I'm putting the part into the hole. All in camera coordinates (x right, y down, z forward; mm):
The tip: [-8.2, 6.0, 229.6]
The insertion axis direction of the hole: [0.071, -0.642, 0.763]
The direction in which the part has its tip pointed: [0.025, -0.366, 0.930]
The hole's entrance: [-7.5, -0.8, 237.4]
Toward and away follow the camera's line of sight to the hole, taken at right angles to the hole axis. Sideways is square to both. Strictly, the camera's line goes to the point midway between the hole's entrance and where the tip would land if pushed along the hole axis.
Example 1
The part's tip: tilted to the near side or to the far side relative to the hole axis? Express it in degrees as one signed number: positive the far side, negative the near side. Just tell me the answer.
19
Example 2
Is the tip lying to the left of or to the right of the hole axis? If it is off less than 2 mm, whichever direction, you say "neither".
neither
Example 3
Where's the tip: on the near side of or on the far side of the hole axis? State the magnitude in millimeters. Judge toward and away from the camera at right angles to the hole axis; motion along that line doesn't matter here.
0 mm
